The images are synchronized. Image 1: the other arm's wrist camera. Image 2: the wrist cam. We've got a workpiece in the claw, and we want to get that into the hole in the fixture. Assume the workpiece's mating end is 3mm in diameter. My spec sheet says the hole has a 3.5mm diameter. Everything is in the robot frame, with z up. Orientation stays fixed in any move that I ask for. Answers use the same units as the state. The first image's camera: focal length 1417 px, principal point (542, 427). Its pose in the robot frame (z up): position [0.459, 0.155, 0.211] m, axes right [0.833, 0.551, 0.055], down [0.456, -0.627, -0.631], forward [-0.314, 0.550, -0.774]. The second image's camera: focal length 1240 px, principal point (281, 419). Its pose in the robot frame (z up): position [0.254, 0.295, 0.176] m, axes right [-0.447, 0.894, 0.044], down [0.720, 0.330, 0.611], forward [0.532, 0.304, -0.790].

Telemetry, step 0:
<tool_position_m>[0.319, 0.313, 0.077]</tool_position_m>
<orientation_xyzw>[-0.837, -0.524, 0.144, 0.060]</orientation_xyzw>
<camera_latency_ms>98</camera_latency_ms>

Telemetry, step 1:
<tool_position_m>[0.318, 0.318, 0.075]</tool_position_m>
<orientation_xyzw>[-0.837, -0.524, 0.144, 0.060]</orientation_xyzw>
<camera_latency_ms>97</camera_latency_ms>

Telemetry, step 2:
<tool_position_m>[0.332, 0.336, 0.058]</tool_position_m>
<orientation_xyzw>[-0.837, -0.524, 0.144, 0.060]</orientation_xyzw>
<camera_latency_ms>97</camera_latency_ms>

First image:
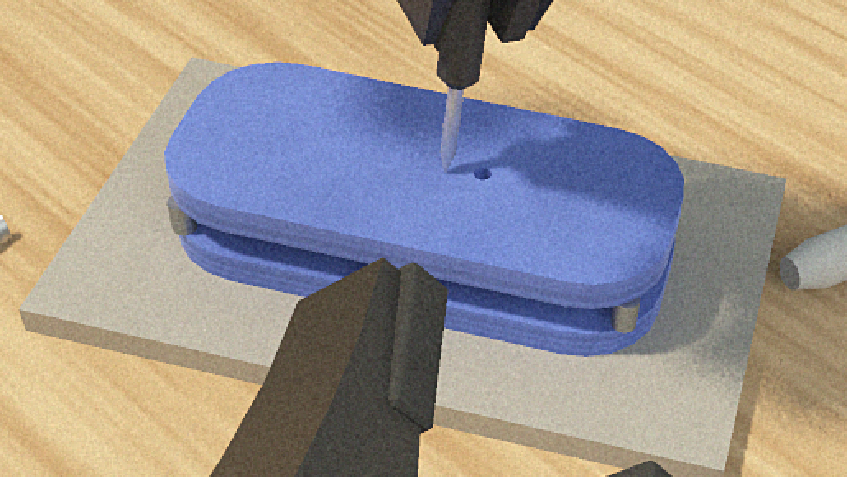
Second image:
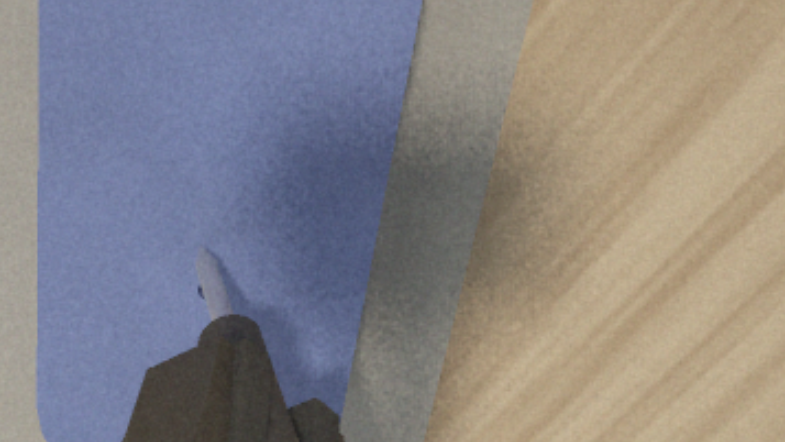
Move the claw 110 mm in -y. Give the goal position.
[0.332, 0.226, 0.058]

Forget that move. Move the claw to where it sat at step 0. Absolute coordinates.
[0.319, 0.313, 0.077]
